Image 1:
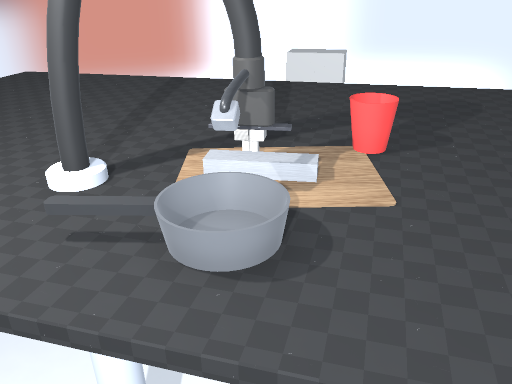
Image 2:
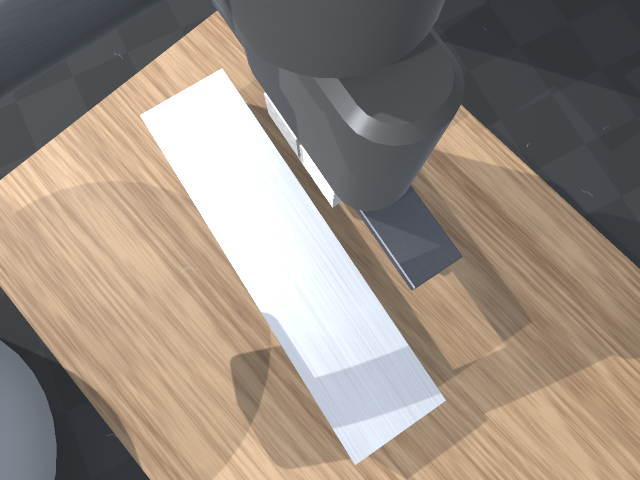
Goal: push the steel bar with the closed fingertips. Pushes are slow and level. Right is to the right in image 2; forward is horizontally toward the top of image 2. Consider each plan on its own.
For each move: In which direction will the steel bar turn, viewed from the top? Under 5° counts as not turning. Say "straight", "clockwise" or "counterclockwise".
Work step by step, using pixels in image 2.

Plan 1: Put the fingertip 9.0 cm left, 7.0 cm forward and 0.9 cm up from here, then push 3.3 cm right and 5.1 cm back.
Center of mass: (285, 253)
Path: (142, 27) to (204, 124)
Looking along the push, its line passes 0.1 cm left of the center of mass.
That leaves almost no lever to turn it.
Answer: straight

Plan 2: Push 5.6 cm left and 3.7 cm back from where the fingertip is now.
Center of mass: (285, 253)
Path: (326, 169) to (204, 245)
Looking along the push, its line passes 2.4 cm right of the center of mass.
Pushing on the right turns it counterclockwise.
Answer: counterclockwise

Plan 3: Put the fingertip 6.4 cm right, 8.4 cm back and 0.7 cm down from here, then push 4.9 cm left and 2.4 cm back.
Center of mass: (285, 253)
Path: (467, 348) to (361, 404)
Looking along the push, its line passes 7.6 cm left of the center of mass.
Pushing on the left turns it clockwise.
Answer: clockwise

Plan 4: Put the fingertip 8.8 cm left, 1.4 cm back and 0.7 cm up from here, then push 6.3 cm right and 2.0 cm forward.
Center of mass: (285, 253)
Path: (133, 194) to (272, 152)
Looking along the push, its line passes 4.6 cm left of the center of mass.
Pushing on the left turns it clockwise.
Answer: clockwise

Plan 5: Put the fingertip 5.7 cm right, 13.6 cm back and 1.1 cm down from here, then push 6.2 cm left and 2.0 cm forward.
Center of mass: (285, 253)
Path: (455, 469) to (314, 420)
Looking along the push, its line passes 6.7 cm left of the center of mass.
Pushing on the left turns it clockwise.
Answer: clockwise

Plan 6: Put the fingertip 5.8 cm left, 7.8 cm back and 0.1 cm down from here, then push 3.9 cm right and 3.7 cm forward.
Center of mass: (285, 253)
Path: (197, 335) to (285, 253)
The line of the push goes through the center of mass.
That leaves almost no lever to turn it.
Answer: straight
